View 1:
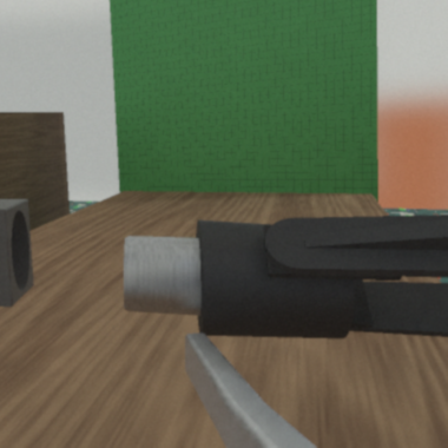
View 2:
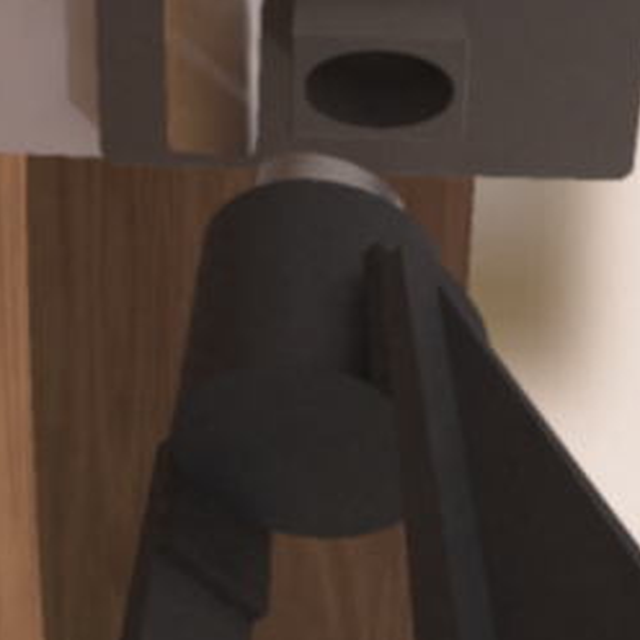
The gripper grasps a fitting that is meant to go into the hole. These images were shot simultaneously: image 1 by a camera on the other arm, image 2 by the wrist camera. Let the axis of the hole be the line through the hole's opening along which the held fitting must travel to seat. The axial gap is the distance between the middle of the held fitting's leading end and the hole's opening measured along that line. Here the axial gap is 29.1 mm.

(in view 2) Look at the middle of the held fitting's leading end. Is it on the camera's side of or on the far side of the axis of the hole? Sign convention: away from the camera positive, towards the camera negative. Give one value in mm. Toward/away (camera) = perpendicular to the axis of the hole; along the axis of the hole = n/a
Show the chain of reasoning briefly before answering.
View 2: tip at (332, 189), hole at (379, 89)
View 1: tip at (125, 272), hole at (20, 250)
Let g be the gap along the axis, d the offset away from view 2's camera, and s the offset to the right in view 2
s ≈ -7.1 mm
In view 2 it looks 12.8 mm out along the axis: 0.35 g + 0.94 d + 0.05 s = 12.8
In view 1 it looks 28.9 mm out along the axis: 0.92 g + 0.37 d - 0.13 s = 28.9
Solving: g = 29.1 mm, d = 3.1 mm
Final answer: 3.1
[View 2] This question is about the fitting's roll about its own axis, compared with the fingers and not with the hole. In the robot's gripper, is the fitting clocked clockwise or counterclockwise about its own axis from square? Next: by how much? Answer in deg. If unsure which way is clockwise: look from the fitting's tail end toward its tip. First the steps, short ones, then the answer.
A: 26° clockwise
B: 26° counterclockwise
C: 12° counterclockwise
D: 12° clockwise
Across its tip, its midline runs from (265, 166) to (397, 212)
Square in the fingers, that would run from (282, 143) to (380, 234)
So it's rolled about 26° counterclockwise
Final answer: B
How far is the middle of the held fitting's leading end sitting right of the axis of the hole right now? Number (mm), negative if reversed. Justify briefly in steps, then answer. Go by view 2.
Tip at (332, 189), hole at (379, 89)
Gap along the axis ≈ 29.1 mm
Pushed straight in, it lands at (333, 110)
Its miss has a component of 46.4 px left
Scale that way ≈ 6.54 px/mm
Offset = 46.4 / 6.54 = 7.1 mm
Final answer: -7.1
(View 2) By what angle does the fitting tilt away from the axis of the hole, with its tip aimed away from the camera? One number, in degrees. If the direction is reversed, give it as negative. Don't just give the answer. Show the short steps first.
If it were straight, the fitting would be seen about 25° from end-on
It's seen about 30° from end-on
Its tail end leans 30 - 25 = 5° away from the camera, so its tip points towards the camera
Final answer: -5
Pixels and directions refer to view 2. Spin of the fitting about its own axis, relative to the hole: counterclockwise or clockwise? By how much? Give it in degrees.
Clockwise, 19°
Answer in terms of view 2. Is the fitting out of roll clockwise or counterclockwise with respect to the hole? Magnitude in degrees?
Clockwise, 19°
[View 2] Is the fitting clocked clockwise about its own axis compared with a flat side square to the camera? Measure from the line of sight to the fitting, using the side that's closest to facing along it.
Yes
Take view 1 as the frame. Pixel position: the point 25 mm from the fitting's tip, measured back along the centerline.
(219, 276)
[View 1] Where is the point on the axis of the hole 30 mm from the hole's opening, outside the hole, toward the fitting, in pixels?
(124, 252)
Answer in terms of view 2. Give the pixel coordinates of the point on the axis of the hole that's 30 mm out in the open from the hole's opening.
(385, 169)
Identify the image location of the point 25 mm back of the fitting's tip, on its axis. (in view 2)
(321, 296)
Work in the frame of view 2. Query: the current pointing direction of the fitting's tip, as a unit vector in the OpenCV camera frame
[0.06, -0.44, 0.90]
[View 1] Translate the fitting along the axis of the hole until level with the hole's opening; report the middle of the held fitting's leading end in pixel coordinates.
(27, 269)
